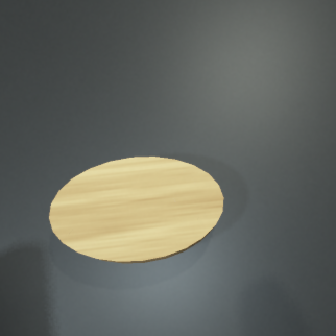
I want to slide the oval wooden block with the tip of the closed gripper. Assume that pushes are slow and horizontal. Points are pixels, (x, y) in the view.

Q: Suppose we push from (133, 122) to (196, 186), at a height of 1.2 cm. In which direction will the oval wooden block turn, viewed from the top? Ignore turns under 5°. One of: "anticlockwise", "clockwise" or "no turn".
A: clockwise
